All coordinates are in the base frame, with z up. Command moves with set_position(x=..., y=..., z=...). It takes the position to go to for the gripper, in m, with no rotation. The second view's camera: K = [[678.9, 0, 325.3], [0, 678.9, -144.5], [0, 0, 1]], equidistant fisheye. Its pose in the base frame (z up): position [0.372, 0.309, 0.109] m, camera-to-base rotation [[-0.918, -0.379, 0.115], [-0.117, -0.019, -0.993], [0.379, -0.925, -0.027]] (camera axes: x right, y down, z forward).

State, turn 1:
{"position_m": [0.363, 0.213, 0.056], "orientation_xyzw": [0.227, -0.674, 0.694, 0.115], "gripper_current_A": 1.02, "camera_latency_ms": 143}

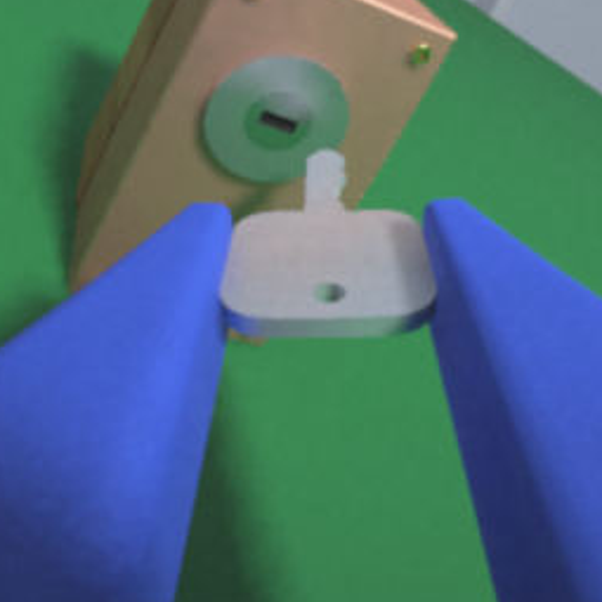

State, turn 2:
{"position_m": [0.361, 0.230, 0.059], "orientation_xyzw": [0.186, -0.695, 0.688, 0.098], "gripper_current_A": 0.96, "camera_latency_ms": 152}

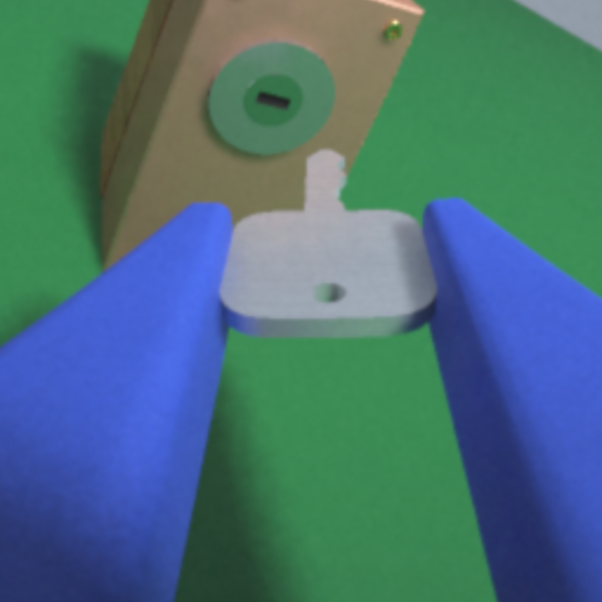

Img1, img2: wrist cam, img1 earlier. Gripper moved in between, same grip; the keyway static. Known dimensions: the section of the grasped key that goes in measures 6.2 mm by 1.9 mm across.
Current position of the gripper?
[0.361, 0.230, 0.059]
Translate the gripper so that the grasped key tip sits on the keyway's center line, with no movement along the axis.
set_position(x=0.364, y=0.231, z=0.056)
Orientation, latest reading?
[0.186, -0.695, 0.688, 0.098]
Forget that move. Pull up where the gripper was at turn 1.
[0.363, 0.213, 0.056]
